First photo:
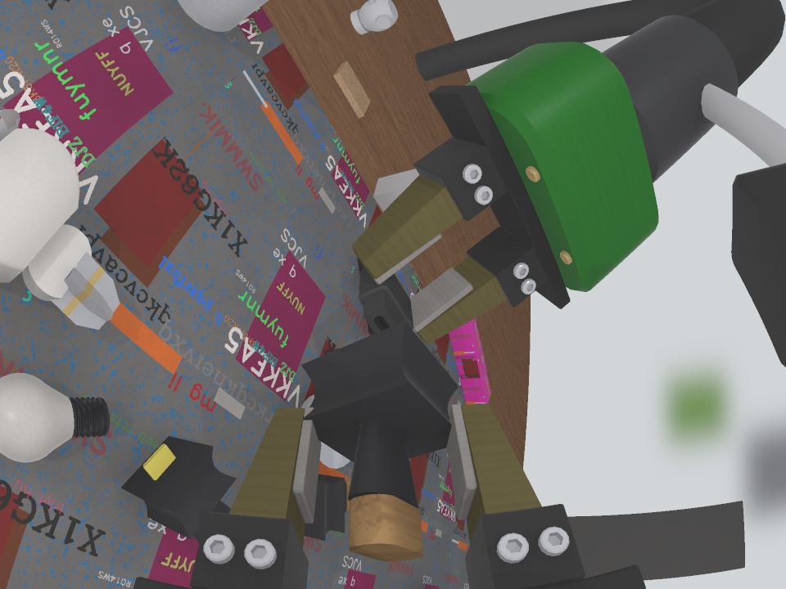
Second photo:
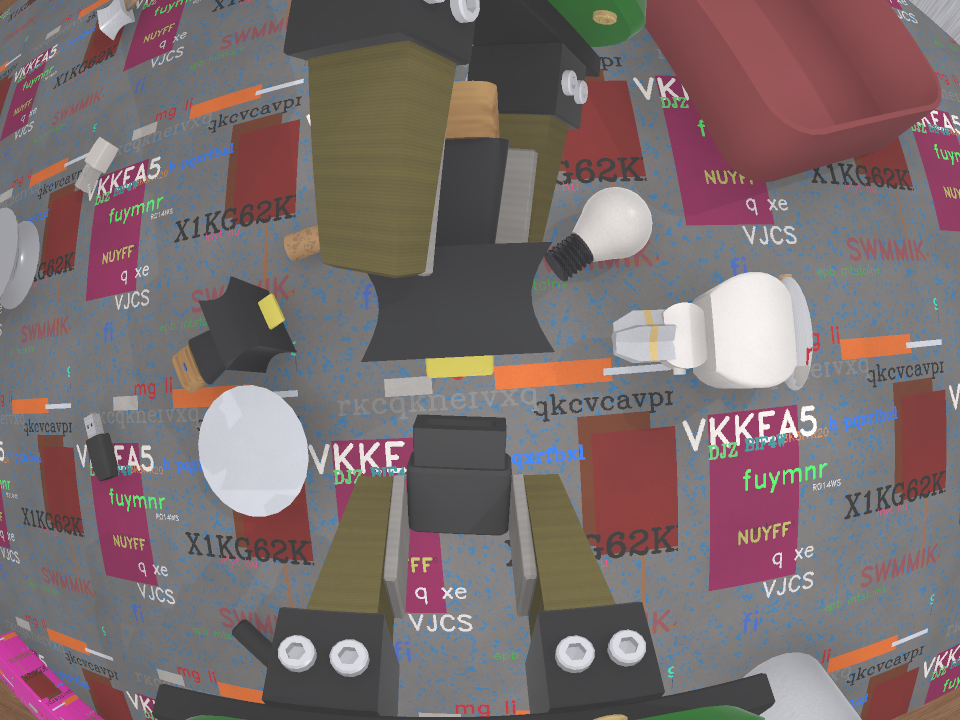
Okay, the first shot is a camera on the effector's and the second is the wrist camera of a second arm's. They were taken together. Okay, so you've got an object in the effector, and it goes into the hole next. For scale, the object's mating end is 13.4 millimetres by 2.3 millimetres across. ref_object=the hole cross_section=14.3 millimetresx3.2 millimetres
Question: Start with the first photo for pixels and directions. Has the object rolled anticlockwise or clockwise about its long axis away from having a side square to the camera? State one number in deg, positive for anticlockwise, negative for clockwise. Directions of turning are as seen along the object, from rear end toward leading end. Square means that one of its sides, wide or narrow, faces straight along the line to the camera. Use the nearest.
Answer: 31
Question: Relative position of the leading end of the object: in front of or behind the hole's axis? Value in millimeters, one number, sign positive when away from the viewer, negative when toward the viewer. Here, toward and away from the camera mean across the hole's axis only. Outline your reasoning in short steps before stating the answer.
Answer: The first photo: leading end at [382, 357], hole at [387, 332]
The second photo: leading end at [460, 375], hole at [460, 422]
Let g be the gap along the axis, d the offset away from the first photo's camera, and s the offset to the right in the first photo
s ≈ -1.9 mm
In the first photo it looks 7.1 mm out along the axis: 0.67 g + 0.74 d + 0.01 s = 7.1
In the second photo it looks -0.2 mm across the axis (right is positive): -0.87 d - 0.49 s = -0.2
Solving: g = 9.2 mm, d = 1.3 mm
Answer: 1.3
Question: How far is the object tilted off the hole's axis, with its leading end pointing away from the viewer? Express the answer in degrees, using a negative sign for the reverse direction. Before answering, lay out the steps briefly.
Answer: If it were straight, the object would be seen about 45° from end-on
It's seen about 50° from end-on
Its rear end leans 50 - 45 = 5° away from the viewer, so its leading end points toward the viewer
Answer: -5
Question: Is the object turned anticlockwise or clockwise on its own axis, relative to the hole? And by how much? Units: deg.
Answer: Anticlockwise, 3 degrees
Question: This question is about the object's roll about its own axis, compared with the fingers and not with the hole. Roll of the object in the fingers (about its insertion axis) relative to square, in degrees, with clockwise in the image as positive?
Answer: -31°
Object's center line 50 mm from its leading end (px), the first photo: [386, 527]
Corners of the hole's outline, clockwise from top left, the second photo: [426, 418], [496, 420], [496, 427], [423, 424]
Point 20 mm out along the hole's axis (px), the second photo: [462, 324]
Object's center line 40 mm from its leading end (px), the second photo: [449, 170]
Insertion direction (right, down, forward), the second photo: [-0.03, 0.96, 0.27]
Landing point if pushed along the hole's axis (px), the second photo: [459, 418]
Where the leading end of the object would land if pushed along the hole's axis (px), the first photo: [381, 335]
